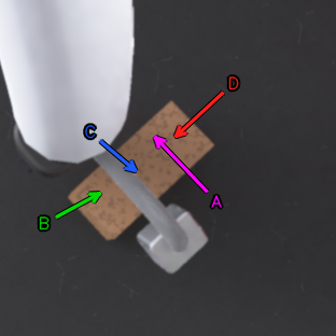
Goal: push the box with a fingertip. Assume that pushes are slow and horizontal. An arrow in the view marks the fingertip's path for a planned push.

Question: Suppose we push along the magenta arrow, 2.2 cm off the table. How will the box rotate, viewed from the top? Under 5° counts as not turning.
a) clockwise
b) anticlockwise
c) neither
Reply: b
